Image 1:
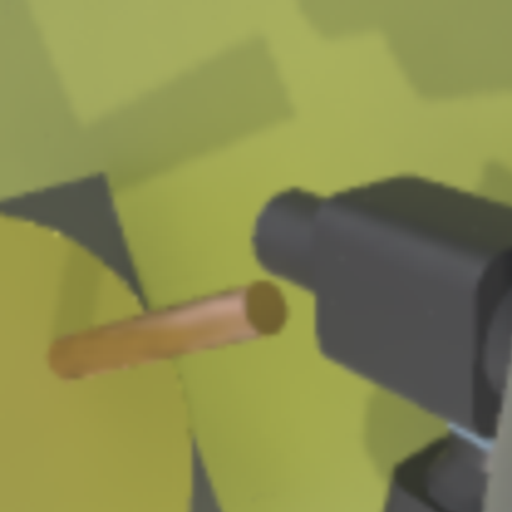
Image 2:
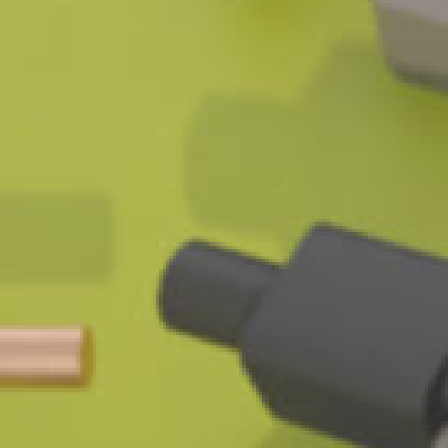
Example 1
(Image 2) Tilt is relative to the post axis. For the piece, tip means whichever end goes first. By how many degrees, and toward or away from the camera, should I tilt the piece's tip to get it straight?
22 degrees, toward the camera.

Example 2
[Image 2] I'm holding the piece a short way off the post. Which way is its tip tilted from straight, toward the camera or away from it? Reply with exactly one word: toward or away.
away

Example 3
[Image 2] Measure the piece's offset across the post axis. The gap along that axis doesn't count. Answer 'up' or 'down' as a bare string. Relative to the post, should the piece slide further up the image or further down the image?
down

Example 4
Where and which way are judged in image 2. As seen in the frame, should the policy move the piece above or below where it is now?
Below

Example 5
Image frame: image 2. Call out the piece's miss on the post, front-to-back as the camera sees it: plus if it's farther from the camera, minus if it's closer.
+4 mm

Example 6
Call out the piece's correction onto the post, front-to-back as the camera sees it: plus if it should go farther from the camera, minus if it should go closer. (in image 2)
-4 mm

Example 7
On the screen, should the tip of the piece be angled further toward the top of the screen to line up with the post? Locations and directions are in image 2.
No
